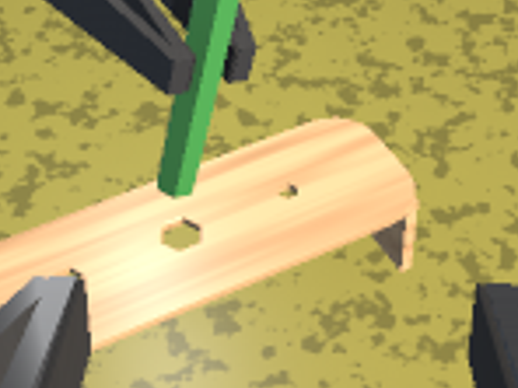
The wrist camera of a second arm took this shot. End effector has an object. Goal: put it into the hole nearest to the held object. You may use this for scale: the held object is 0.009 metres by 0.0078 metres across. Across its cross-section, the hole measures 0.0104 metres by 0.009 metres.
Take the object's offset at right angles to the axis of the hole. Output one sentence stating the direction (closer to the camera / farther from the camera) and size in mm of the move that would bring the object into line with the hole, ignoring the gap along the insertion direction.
Move it 3.2 mm farther from the camera.
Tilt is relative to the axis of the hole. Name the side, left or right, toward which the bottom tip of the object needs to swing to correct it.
right
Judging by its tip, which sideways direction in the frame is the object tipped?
Left
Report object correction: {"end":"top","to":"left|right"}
{"end":"top","to":"left"}
